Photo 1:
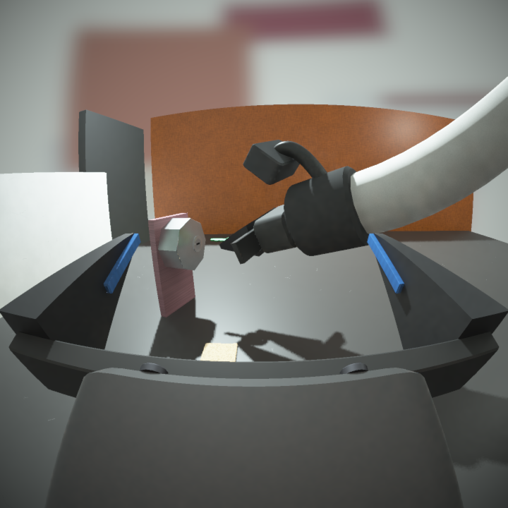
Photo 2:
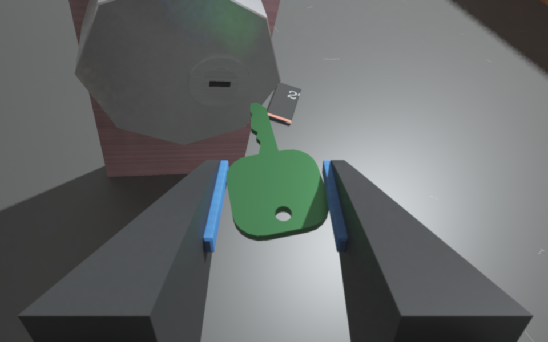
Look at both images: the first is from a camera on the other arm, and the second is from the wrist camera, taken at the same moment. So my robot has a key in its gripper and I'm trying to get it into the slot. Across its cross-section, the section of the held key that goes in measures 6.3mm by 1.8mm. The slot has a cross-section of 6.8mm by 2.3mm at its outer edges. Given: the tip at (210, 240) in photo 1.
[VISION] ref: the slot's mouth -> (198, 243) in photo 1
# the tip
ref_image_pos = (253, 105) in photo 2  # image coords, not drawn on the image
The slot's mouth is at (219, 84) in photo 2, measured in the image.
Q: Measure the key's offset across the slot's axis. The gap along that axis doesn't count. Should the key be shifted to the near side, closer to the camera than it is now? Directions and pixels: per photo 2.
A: No
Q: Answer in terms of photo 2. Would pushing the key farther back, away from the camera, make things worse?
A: No
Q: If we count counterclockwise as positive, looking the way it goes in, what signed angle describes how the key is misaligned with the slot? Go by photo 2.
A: 12.1°
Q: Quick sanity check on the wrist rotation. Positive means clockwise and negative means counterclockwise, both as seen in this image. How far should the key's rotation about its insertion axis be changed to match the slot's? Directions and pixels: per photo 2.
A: 12.1°
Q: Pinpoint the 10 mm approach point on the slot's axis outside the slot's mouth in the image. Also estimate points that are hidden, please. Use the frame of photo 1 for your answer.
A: (205, 244)
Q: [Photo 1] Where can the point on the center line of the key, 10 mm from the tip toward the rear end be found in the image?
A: (218, 240)
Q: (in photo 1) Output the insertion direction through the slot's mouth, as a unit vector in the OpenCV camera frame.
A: [-0.94, -0.04, 0.35]
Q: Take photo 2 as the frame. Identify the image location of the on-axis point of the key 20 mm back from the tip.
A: (267, 156)
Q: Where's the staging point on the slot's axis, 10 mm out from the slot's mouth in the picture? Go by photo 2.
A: (224, 105)
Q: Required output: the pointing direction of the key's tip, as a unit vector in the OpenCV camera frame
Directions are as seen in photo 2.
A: [-0.21, -0.79, 0.57]
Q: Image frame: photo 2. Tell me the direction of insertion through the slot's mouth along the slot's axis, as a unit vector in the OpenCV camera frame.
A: [-0.21, -0.79, 0.57]
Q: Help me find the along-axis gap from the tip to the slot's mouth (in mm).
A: 13.4
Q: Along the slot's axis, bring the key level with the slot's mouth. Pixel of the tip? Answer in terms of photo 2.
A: (246, 76)
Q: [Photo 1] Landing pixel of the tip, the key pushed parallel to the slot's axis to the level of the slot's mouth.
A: (201, 239)
